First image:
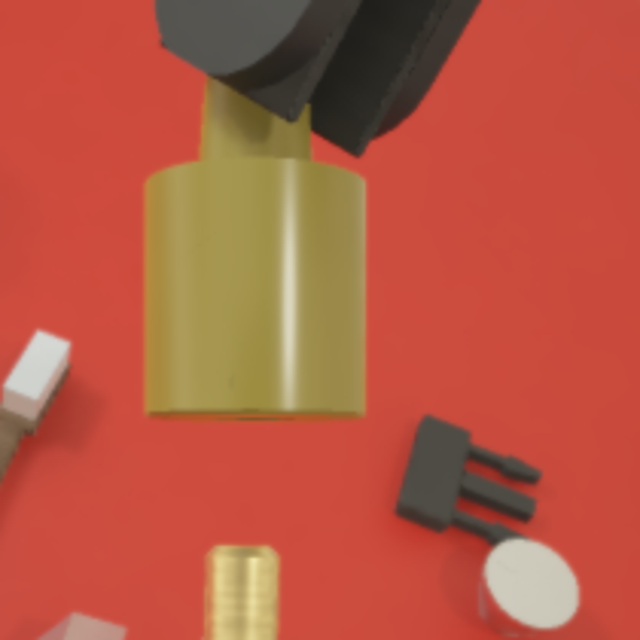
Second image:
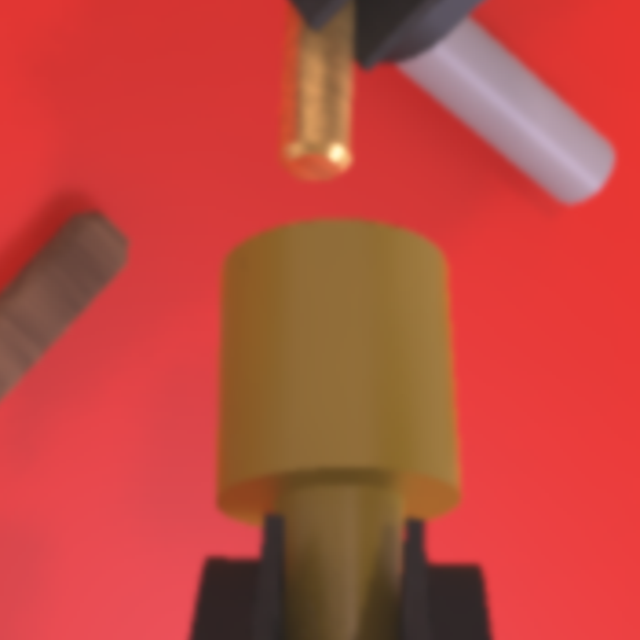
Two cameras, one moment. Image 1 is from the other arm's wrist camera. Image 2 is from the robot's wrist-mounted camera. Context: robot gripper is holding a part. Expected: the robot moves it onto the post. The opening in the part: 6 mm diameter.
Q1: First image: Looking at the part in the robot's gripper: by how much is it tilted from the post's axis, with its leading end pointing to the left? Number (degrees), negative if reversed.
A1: -1
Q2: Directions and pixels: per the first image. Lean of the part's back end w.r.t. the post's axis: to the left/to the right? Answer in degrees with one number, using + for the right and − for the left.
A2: -1
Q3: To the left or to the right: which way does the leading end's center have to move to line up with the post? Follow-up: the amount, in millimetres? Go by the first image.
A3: 1 mm left
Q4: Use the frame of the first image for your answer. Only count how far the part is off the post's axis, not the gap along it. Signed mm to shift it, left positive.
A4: 1 mm
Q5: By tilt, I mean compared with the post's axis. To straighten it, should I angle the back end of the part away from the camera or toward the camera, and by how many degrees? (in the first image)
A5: Away from the camera, 2 degrees
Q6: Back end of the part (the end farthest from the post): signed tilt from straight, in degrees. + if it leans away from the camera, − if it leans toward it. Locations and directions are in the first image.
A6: -2°
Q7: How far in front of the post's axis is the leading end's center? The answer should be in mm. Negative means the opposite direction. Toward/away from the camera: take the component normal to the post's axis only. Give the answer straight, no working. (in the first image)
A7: +3
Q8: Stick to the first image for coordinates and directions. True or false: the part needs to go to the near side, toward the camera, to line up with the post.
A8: False
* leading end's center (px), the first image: (255, 418)
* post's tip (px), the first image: (243, 546)
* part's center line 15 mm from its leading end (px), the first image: (255, 216)
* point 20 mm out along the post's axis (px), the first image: (250, 285)
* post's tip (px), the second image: (313, 168)
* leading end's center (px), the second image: (333, 269)
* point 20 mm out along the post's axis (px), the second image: (303, 417)
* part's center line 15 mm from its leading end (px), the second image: (337, 472)
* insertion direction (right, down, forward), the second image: [0.02, -0.90, 0.44]
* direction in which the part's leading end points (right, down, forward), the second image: [-0.02, -0.89, 0.45]
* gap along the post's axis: 9 mm
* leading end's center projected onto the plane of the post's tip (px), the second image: (337, 154)
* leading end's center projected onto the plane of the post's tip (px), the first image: (251, 547)
